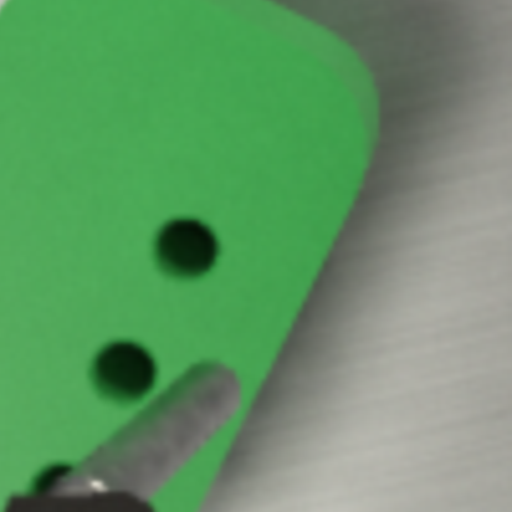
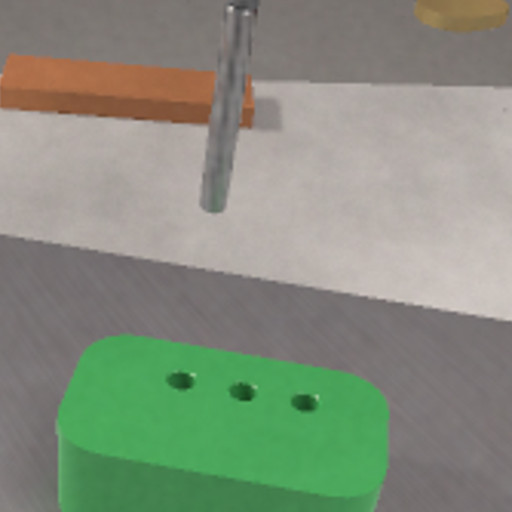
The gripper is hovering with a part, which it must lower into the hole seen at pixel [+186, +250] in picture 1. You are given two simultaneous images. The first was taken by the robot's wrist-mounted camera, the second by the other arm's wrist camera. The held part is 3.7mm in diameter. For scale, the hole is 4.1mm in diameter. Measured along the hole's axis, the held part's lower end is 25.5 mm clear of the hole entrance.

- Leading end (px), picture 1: (211, 391)
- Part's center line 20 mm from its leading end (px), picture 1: (118, 478)
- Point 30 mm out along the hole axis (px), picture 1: (115, 343)
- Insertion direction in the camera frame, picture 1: [-0.05, -0.06, 1.00]
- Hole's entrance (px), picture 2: (181, 379)
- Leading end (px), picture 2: (212, 207)
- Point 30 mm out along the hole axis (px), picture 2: (199, 196)
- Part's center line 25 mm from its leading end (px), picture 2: (239, 24)
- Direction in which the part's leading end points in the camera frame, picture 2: [-0.11, 0.65, 0.75]
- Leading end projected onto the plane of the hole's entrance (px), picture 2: (195, 356)
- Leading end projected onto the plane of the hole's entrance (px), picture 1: (257, 304)
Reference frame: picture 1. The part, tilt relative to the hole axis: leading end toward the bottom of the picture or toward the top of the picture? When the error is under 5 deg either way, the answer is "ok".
ok
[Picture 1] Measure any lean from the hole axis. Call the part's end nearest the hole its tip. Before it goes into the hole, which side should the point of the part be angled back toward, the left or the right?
It should be angled back toward the left.
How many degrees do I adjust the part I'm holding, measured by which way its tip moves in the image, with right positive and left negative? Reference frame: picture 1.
-6.3°
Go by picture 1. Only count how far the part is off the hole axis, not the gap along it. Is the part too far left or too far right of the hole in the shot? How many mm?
Right, 4.7 mm
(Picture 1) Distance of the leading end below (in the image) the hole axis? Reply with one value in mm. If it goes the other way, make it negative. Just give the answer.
3.7
